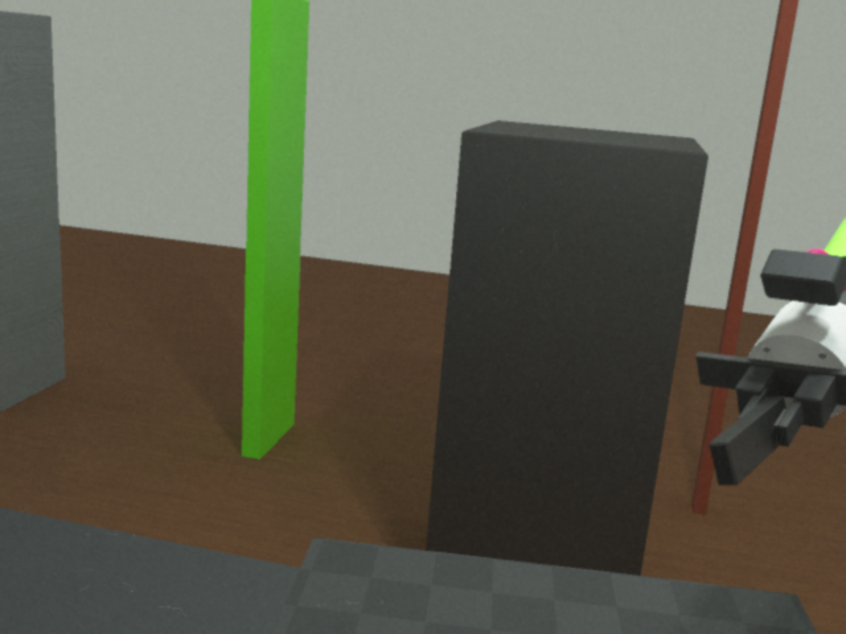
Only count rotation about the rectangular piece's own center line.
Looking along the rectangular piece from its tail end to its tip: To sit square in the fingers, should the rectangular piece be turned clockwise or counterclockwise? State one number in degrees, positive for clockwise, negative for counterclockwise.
-13
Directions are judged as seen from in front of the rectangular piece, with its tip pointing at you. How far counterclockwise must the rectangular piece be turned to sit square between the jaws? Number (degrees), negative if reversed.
-13
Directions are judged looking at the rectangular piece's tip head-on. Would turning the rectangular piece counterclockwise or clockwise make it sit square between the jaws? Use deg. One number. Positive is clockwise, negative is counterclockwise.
13
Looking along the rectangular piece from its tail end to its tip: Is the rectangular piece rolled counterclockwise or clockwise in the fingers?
Clockwise
